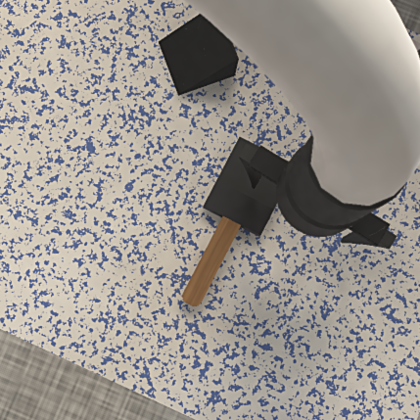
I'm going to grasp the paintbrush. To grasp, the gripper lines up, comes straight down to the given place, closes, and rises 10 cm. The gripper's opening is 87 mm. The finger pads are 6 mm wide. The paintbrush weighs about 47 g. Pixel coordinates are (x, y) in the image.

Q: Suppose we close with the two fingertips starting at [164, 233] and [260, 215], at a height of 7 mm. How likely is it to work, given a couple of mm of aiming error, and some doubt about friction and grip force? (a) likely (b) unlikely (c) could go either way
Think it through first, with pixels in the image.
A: Way in: a finger hits the paintbrush at [260, 211].
Answer: b
